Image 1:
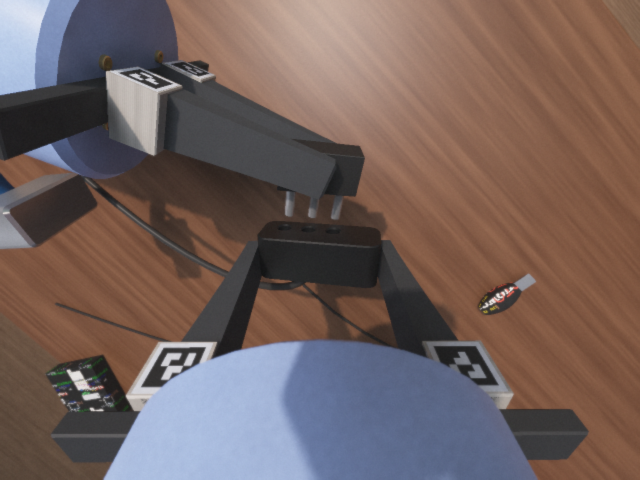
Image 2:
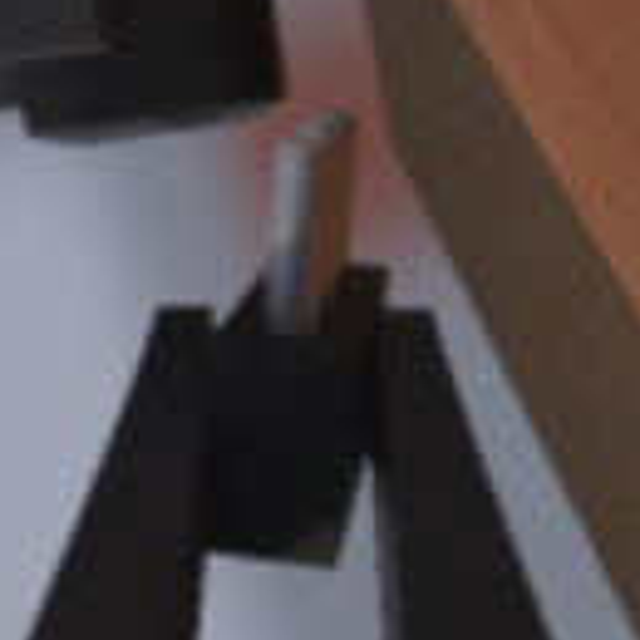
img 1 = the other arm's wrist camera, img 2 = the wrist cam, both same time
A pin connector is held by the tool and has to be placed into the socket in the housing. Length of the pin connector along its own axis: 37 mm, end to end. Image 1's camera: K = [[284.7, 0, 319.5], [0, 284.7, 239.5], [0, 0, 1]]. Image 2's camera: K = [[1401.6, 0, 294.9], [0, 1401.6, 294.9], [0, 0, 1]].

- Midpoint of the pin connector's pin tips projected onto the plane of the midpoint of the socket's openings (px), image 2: (319,103)
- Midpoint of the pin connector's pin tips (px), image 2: (322,126)
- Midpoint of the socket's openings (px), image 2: (191,122)
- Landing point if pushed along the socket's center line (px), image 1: (312,219)
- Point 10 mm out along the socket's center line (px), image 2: (207,226)
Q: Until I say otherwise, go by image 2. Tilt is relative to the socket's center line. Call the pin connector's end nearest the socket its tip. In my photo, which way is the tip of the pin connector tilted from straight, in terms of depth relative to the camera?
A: Toward the camera
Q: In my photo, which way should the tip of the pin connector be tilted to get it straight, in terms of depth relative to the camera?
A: Away from the camera
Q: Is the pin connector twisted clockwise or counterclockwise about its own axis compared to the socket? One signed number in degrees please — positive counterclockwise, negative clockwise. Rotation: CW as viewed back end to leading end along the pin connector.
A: 13
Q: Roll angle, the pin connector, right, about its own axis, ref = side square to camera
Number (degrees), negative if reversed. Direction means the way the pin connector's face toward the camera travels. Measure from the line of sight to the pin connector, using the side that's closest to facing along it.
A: -7
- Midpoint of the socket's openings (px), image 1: (308,228)
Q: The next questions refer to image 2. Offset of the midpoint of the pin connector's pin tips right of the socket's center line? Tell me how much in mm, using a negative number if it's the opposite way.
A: 12.3
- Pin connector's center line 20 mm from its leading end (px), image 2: (306,328)
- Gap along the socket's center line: 2.2 mm
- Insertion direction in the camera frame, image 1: [0.00, 0.89, 0.45]
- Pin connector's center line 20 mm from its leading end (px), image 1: (317,181)
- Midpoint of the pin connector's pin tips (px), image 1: (312,215)
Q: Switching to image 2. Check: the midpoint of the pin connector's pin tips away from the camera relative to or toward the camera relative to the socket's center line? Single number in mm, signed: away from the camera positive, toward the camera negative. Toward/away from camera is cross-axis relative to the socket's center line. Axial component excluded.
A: 0.5
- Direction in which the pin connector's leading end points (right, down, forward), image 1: [-0.13, 0.76, 0.64]
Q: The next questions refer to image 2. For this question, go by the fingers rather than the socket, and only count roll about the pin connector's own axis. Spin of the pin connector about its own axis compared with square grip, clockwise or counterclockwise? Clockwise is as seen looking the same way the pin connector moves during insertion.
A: Counterclockwise
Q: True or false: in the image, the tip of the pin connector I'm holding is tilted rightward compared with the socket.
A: True
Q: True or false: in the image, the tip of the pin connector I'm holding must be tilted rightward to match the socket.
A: False
